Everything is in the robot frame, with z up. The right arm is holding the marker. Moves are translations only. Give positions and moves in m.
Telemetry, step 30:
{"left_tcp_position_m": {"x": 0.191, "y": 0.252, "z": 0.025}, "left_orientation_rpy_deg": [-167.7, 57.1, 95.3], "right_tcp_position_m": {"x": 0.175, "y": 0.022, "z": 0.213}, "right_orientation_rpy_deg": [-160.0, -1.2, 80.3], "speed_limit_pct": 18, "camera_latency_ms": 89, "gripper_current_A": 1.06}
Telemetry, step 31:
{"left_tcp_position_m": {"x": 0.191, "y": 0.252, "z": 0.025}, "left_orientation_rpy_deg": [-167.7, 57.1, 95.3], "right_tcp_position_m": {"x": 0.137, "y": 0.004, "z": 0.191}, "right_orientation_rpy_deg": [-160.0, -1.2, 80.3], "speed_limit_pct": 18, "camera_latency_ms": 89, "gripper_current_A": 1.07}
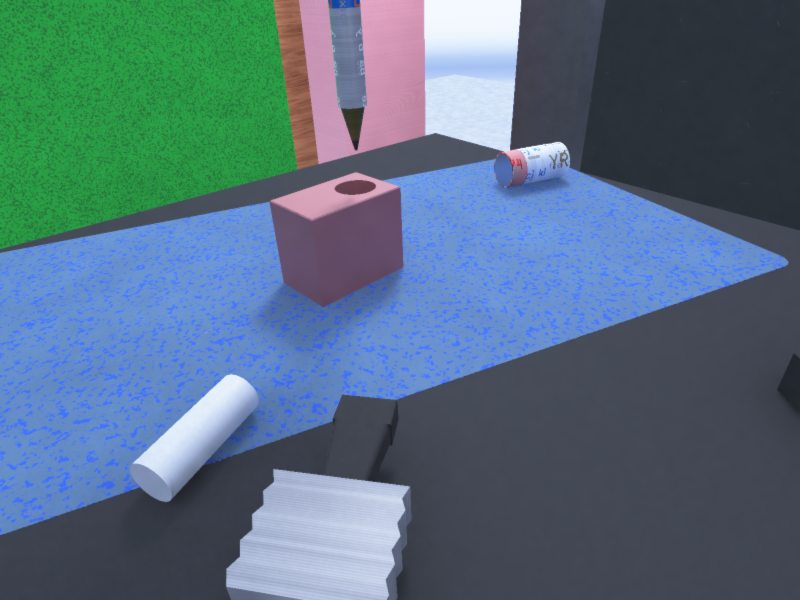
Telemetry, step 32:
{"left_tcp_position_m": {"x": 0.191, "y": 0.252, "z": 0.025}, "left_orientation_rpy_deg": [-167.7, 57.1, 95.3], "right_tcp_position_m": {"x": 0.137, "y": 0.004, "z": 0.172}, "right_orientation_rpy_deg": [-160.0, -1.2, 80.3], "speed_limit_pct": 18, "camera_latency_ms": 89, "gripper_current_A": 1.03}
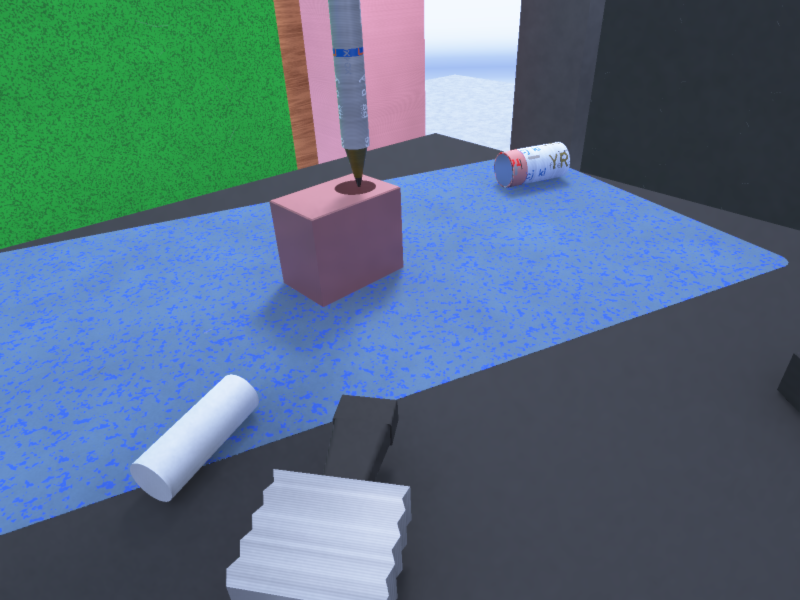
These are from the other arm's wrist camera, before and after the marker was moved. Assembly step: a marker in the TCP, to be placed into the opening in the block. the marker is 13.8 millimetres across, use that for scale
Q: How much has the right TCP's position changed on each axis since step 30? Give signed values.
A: {"x": -0.038, "y": -0.018, "z": -0.041}
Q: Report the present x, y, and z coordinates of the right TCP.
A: {"x": 0.137, "y": 0.004, "z": 0.172}
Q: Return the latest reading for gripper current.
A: 1.03 A
